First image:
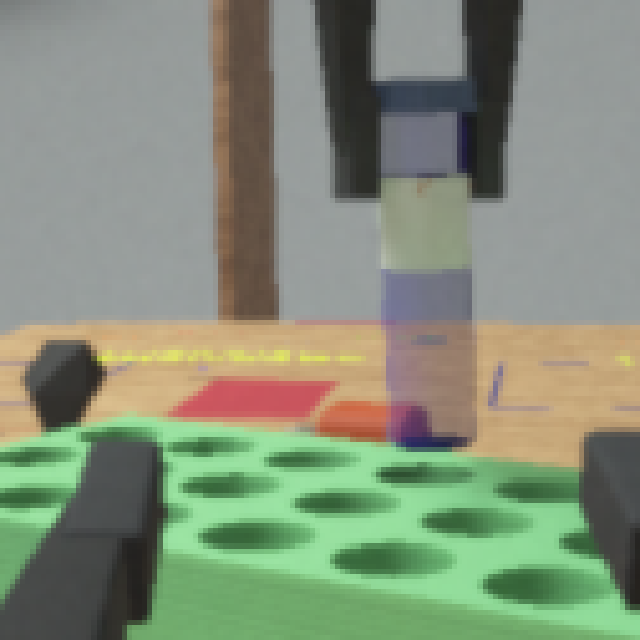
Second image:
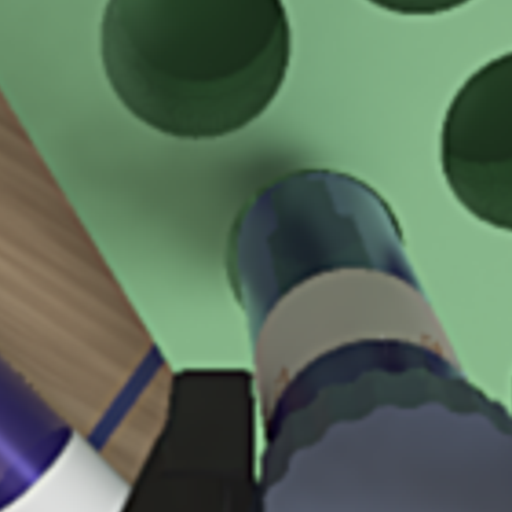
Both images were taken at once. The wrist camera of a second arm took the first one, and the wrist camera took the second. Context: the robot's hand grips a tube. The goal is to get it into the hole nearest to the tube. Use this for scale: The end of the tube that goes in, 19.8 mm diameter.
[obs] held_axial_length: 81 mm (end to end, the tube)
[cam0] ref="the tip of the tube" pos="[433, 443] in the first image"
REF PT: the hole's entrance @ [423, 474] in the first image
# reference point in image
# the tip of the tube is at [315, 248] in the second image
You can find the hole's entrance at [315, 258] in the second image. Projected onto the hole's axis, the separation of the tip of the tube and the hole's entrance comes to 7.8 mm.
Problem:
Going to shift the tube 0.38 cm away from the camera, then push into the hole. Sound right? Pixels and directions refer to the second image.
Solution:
Not yet. Swing the tube's rear end 2.3 degrees left, pivoting on its tip. Then make that move, and guide it straight in.
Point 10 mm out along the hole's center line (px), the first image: [423, 431]
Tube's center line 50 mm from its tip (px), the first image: [424, 221]
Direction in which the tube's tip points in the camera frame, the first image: [0.06, 0.96, 0.27]
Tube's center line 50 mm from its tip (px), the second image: [362, 399]
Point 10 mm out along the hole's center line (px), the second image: [319, 282]
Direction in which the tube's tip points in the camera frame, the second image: [-0.07, -0.41, 0.91]
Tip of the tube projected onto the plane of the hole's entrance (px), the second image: [312, 230]
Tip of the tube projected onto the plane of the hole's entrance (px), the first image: [433, 477]

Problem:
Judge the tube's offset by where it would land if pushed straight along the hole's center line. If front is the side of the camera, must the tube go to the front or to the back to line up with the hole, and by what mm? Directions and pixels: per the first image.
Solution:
To the back, 3.0 mm.

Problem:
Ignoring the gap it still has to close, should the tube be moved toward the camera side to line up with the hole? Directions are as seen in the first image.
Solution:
No
